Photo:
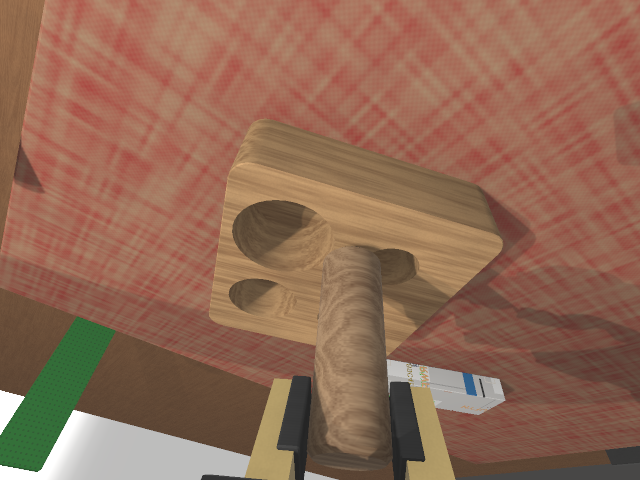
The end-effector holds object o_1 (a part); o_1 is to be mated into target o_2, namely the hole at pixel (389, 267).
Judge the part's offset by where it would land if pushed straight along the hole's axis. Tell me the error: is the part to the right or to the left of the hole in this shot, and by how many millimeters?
To the left, 19.4 millimeters

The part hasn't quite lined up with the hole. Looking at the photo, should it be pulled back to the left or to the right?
It should be pulled back to the right.

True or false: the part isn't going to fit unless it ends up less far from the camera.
False
